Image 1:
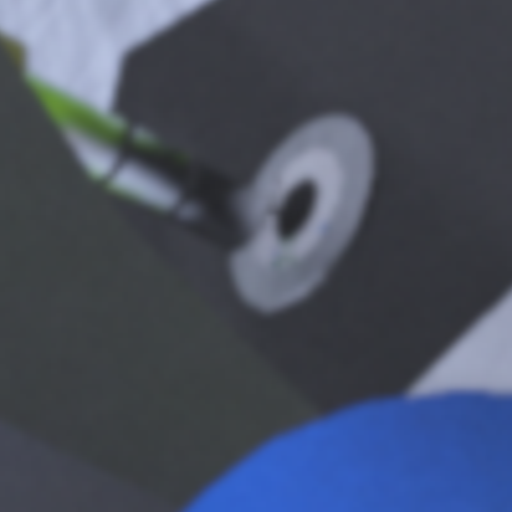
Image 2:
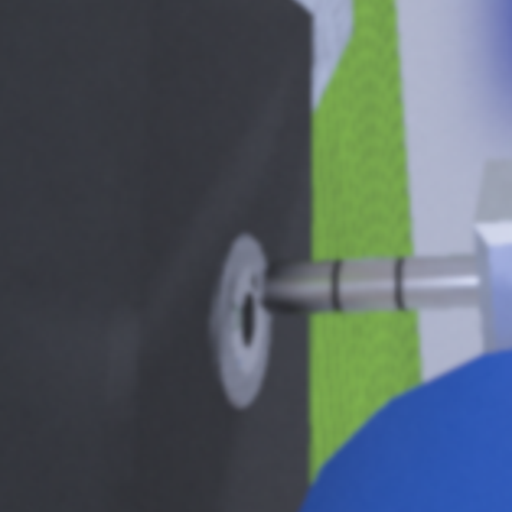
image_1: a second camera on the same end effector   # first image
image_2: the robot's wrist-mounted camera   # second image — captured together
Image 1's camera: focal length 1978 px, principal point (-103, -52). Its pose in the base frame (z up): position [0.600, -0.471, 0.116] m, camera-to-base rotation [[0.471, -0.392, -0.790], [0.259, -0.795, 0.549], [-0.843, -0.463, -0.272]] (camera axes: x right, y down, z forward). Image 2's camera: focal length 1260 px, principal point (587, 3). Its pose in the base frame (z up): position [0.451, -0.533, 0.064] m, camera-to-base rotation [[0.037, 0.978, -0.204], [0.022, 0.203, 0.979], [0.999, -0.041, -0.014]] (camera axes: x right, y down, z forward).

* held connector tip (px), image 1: (252, 227)
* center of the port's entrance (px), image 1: (296, 208)
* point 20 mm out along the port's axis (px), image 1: (129, 118)
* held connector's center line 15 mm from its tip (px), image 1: (127, 160)
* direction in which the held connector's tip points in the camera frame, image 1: [0.84, 0.46, 0.27]
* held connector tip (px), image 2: (262, 288)
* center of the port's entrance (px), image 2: (248, 319)
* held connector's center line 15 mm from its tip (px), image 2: (386, 284)
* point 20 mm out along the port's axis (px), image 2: (412, 313)
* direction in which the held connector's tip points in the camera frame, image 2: [-1.00, 0.04, 0.01]
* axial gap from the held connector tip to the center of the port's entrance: 2 mm
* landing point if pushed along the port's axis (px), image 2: (244, 289)
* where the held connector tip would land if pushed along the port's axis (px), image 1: (270, 236)
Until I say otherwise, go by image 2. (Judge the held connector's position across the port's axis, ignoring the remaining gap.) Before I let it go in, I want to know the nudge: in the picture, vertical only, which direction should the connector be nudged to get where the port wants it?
Down
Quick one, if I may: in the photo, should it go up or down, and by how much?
Down, 4 mm
